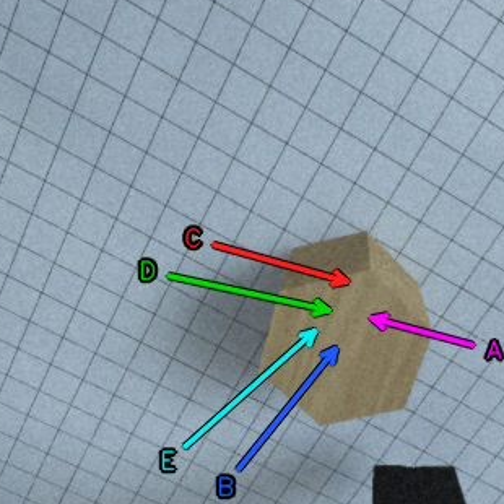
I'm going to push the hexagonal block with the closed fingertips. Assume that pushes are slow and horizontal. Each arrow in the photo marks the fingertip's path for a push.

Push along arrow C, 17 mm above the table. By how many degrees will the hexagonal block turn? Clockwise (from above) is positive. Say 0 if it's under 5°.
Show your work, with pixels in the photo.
The push goes from (214, 244) to (346, 281).
In the photo, it goes mostly right.
The center of mass is at (344, 323).
The push's line passes above the center of mass.
Pushing right, above the center of mass, turns it clockwise.
Answer: 36
